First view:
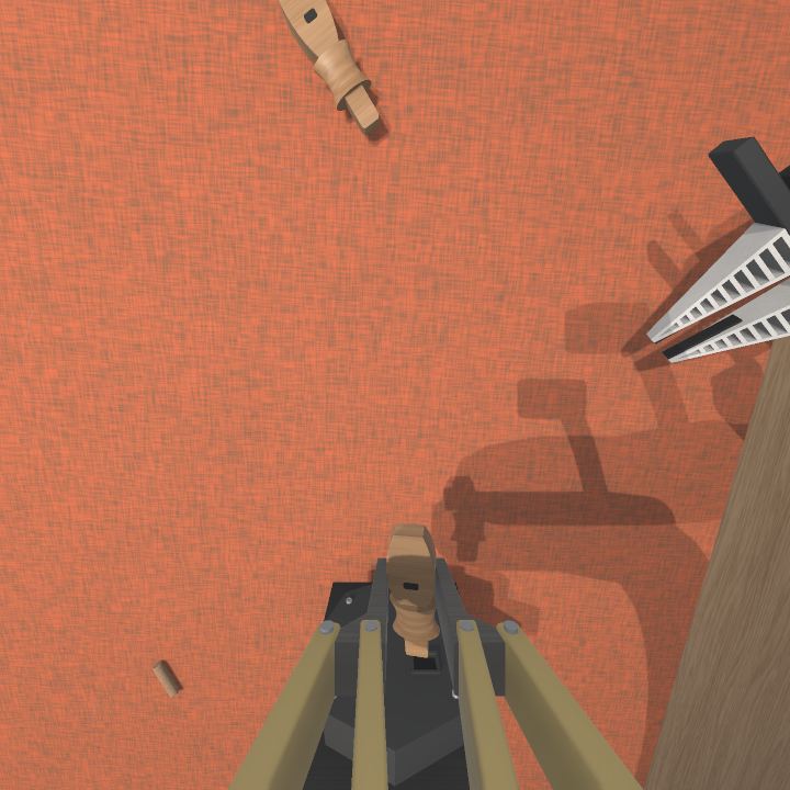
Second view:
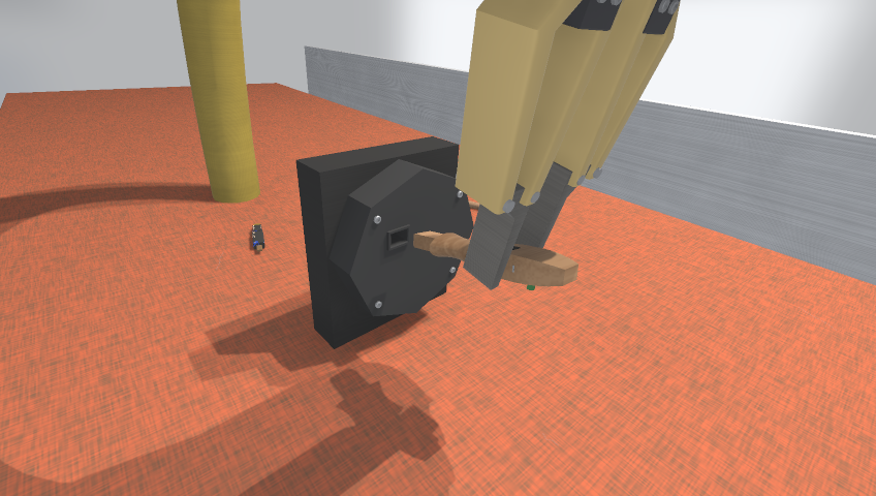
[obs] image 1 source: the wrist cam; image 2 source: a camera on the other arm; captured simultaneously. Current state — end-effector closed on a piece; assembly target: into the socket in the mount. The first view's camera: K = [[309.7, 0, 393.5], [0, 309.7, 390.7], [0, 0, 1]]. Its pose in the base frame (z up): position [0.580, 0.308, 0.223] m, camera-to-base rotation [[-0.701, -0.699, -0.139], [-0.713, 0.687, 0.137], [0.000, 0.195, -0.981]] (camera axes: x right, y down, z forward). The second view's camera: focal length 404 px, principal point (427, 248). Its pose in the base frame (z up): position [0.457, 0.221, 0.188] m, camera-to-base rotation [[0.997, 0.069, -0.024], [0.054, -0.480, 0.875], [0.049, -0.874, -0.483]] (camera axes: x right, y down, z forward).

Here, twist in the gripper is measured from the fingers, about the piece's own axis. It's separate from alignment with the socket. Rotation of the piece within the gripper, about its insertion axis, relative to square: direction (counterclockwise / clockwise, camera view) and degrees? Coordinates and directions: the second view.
clockwise, 10°
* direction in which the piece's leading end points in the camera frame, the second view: [-0.72, -0.19, 0.67]
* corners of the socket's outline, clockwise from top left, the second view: (391, 234), (408, 229), (407, 241), (391, 247)
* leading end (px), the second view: (419, 238)
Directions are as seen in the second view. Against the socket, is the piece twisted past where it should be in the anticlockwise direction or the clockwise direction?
clockwise
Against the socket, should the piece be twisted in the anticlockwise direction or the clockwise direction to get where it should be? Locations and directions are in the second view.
anticlockwise
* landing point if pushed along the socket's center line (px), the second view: (406, 230)
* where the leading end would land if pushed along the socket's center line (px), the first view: (417, 667)
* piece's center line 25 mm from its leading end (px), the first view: (415, 620)
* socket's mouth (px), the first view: (424, 661)
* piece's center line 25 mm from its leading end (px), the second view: (454, 246)
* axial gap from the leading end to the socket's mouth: 12 mm
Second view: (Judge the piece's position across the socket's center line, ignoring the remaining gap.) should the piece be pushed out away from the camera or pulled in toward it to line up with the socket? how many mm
pulled in toward the camera, 1 mm
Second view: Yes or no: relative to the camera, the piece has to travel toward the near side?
Yes
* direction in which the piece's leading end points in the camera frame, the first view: [0.07, 0.92, 0.38]
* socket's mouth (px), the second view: (399, 238)
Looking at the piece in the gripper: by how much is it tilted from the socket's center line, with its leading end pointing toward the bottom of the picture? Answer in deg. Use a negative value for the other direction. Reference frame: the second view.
11
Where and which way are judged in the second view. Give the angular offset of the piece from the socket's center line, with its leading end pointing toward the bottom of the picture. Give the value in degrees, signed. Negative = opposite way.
11
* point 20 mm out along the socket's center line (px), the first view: (425, 631)
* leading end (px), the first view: (417, 649)
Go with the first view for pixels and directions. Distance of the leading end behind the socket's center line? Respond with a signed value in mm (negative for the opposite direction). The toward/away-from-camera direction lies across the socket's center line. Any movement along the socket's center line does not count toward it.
-4
